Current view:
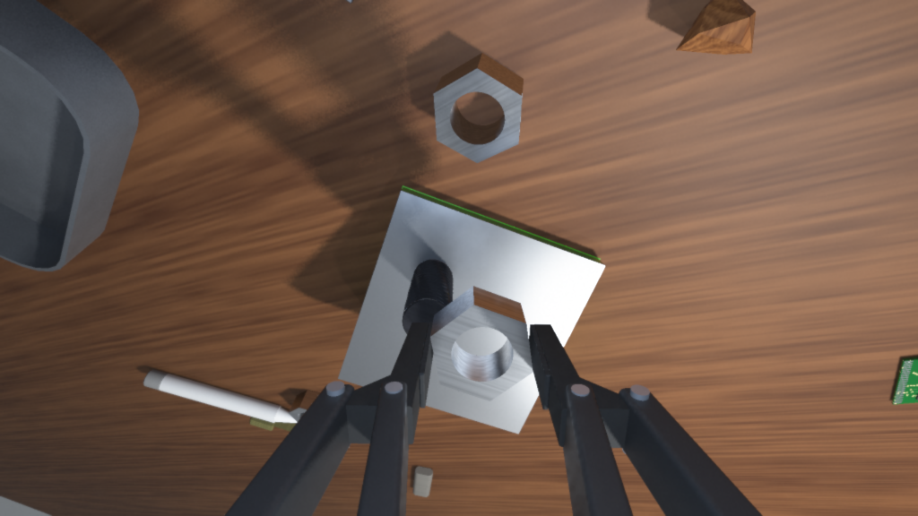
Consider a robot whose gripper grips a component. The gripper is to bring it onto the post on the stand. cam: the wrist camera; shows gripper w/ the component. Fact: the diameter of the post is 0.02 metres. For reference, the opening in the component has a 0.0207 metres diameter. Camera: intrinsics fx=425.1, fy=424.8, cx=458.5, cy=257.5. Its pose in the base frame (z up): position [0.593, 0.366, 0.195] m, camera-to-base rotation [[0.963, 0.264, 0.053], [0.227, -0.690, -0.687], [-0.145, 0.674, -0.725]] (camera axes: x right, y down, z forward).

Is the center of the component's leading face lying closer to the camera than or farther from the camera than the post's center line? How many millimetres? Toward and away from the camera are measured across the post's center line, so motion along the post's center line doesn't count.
Farther, 0.4 mm
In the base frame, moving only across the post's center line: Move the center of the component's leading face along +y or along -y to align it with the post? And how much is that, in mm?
-y, 4.0 mm
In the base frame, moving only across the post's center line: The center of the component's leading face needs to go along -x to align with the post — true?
Yes
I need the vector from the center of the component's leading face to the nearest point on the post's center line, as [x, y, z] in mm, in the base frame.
[-19.8, -4.0, 2.9]
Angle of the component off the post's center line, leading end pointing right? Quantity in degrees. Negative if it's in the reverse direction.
2
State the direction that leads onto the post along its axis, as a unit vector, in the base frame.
[-0.04, -0.43, -0.90]
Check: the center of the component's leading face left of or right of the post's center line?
Right
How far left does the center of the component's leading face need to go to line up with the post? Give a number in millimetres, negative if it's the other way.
20.4
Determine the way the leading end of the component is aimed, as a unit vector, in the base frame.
[-0.01, -0.44, -0.90]
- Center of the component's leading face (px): (480, 331)
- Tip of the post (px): (426, 322)
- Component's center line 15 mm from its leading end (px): (482, 351)
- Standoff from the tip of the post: 5.9 mm
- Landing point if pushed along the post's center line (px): (479, 323)
